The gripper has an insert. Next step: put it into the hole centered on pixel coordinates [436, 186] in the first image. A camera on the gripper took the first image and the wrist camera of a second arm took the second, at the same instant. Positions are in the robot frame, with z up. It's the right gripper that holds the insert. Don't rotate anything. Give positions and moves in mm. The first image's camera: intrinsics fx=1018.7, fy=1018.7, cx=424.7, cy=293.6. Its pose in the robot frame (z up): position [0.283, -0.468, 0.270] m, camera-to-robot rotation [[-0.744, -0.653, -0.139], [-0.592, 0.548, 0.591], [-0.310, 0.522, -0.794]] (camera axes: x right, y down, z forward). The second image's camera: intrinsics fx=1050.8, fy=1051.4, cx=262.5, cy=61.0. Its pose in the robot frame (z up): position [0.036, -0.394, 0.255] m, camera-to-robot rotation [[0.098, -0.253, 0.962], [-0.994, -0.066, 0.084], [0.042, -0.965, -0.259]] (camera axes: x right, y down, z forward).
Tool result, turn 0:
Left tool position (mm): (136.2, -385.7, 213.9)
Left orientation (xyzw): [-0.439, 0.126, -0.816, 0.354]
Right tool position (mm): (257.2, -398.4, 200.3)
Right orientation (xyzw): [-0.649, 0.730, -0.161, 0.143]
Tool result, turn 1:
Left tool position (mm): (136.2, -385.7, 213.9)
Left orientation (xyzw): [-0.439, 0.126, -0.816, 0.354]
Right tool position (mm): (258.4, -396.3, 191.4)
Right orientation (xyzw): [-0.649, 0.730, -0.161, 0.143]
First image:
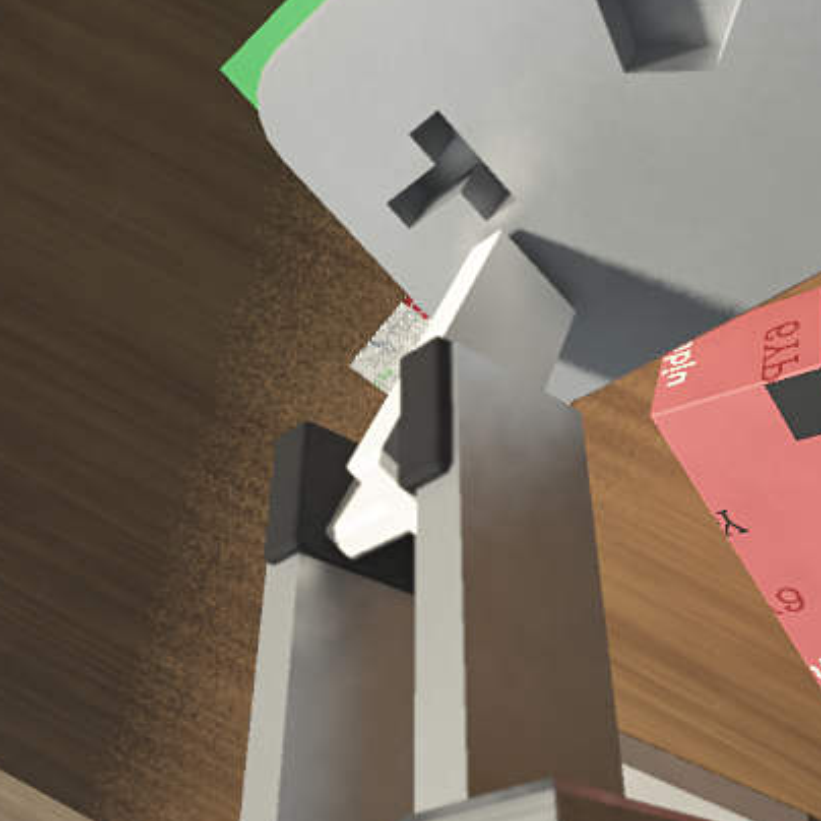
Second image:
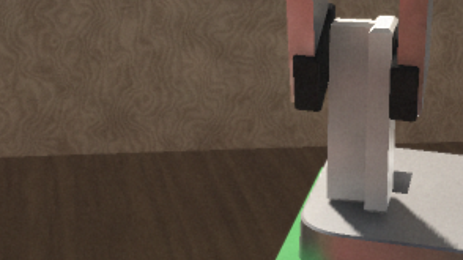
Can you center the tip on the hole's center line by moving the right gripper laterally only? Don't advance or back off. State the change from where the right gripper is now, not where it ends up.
(15.1, -5.0, 0.0)
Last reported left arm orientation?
[-0.439, 0.126, -0.816, 0.354]
